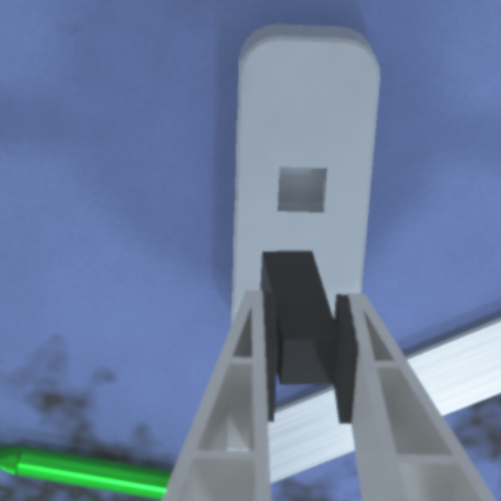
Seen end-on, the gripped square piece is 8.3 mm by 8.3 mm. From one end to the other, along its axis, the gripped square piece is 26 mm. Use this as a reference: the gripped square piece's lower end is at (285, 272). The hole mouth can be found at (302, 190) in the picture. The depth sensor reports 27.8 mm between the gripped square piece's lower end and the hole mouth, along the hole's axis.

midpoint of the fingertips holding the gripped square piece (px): (303, 328)
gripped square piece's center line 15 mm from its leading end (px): (298, 320)
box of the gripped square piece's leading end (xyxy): [259, 249, 312, 294]
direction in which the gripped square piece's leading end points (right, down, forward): [-0.12, -0.53, 0.84]
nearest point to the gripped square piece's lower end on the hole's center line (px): (310, 250)
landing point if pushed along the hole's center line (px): (280, 209)
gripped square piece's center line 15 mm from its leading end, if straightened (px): (289, 313)
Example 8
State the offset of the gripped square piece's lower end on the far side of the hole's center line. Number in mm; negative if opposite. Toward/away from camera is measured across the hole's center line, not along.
3.4
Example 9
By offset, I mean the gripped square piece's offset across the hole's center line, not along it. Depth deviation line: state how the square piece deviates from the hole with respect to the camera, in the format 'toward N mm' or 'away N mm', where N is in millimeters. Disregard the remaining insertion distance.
away 3.4 mm
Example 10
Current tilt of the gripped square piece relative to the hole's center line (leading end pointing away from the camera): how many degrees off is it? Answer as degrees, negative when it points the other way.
-5.8
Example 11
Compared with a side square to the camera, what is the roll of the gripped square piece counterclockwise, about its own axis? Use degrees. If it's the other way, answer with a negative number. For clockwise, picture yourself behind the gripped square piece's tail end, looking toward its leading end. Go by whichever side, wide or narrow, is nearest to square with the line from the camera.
-16.0
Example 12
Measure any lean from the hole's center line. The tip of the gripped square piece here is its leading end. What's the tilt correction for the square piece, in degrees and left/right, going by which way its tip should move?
5.0° right
